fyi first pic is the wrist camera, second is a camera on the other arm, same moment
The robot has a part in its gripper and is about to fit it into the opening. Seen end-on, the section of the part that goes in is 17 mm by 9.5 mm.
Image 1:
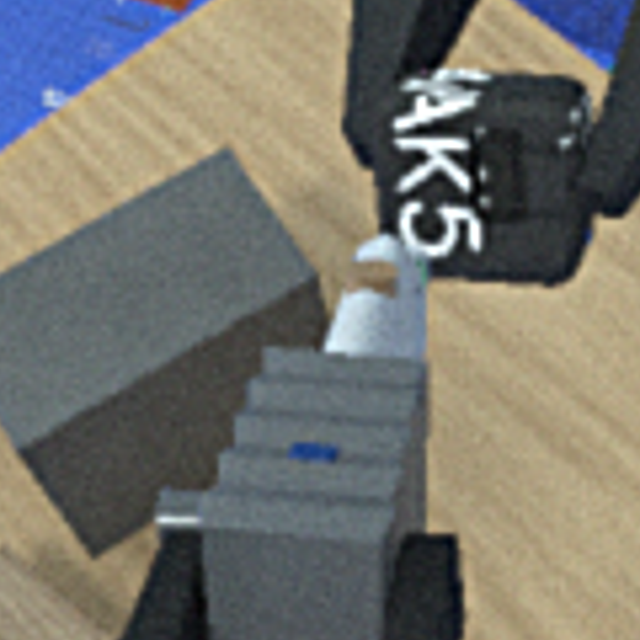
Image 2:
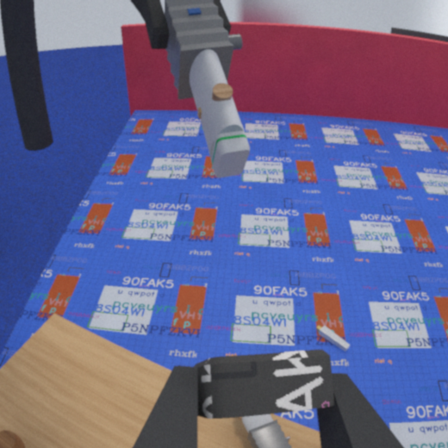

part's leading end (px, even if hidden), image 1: [392, 299]
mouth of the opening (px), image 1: [498, 176]
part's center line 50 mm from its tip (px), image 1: [328, 518]
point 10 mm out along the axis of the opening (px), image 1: [483, 200]
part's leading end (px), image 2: [232, 164]
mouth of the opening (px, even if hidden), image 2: [244, 357]
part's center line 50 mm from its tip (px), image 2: [196, 50]
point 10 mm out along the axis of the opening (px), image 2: [241, 323]
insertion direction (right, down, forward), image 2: [0.04, 0.93, -0.36]
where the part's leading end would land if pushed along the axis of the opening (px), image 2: [250, 355]
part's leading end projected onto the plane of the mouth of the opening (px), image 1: [497, 139]

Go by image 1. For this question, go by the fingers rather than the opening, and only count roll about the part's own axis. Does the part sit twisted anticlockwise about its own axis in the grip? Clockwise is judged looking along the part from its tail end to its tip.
no

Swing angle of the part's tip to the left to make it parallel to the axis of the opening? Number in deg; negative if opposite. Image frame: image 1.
-9.2

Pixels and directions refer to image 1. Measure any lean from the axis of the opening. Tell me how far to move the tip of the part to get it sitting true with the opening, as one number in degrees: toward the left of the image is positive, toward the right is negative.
-9.2°

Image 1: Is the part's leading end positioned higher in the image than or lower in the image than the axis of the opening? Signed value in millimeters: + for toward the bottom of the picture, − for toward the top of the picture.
-7

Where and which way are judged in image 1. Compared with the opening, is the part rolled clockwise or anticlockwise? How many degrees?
clockwise, 5.6 degrees

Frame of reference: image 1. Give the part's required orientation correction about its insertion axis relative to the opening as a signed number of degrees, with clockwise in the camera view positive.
-5.6°

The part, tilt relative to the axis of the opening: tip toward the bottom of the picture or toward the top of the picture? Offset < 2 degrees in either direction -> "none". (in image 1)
none
